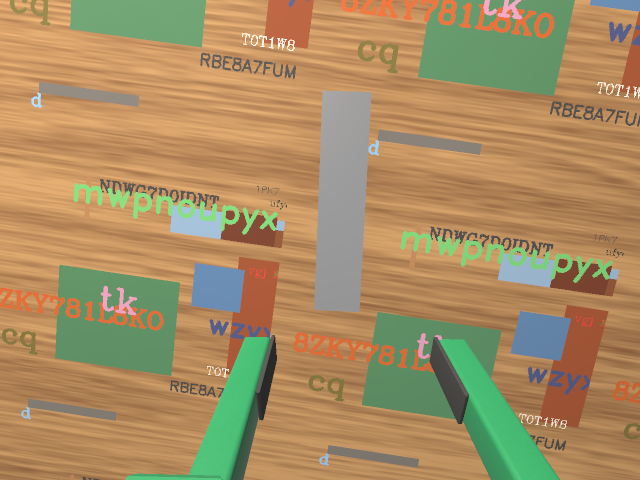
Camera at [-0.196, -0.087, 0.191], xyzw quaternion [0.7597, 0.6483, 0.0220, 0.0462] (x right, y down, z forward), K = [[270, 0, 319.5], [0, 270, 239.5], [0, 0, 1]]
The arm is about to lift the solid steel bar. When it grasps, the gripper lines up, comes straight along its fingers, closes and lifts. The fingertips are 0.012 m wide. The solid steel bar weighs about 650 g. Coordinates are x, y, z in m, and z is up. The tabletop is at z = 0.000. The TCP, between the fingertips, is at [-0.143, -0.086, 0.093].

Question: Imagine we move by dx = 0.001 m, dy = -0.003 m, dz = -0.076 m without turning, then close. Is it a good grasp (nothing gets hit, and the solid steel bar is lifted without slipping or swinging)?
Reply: No

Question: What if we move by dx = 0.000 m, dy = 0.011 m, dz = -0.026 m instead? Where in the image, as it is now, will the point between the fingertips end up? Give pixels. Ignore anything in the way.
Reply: [370, 317]

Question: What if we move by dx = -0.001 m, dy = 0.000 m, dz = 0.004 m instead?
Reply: [353, 350]

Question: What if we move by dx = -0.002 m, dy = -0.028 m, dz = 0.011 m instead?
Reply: [275, 368]

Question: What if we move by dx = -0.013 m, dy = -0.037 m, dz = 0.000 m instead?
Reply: [251, 328]

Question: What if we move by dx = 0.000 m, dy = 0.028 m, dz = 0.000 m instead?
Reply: [427, 337]

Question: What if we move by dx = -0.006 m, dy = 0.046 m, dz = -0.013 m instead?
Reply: [456, 304]

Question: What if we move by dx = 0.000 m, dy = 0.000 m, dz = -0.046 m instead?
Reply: [345, 306]

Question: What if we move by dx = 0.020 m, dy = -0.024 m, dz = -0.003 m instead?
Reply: [300, 399]
